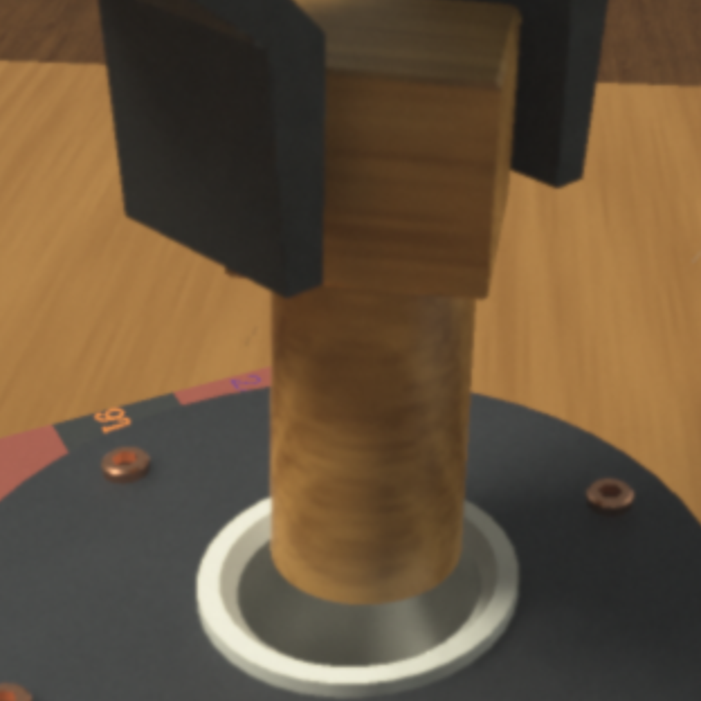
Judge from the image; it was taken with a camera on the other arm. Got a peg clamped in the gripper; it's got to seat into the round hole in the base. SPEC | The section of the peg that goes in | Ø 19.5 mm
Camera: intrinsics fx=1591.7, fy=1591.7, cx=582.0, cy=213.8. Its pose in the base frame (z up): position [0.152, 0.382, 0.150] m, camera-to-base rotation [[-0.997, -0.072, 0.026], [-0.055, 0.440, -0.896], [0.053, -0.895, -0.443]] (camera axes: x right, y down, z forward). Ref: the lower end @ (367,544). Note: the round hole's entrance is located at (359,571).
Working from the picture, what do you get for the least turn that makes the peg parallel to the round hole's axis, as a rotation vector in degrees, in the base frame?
[-2, 2, 0]
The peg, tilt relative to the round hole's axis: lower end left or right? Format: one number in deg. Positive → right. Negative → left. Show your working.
Lower end at (367,544)
50 mm back along its center line: (381,87)
If it were straight, that would be at (362,93)
The difference has a component of 18.5 px right
At about 11.26 px/mm, that's 18.5 / 11.26 = 1.6 mm
Its top leans asin(1.6 / 50) = 2° that way, so its lower end points left
=> -2
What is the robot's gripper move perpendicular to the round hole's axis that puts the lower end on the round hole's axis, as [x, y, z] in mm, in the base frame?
[0.4, 1.9, 0.0]
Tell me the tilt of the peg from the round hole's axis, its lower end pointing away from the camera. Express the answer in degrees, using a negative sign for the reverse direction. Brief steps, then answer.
If it were straight, the peg would be seen about 52° from end-on
It's seen about 54° from end-on
Its top leans 54 - 52 = 2° away from the camera, so its lower end points towards the camera
=> -2
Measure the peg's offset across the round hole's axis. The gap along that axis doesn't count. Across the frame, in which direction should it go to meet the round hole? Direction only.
left
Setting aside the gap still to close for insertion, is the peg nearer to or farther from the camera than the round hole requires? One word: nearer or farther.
farther
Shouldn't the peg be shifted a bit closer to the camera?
Yes
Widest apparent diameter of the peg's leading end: 190 px
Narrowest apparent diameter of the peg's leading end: 114 px
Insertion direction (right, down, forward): [-0.05, 0.90, 0.44]
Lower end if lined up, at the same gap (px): (359,556)
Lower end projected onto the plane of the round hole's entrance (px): (367,559)
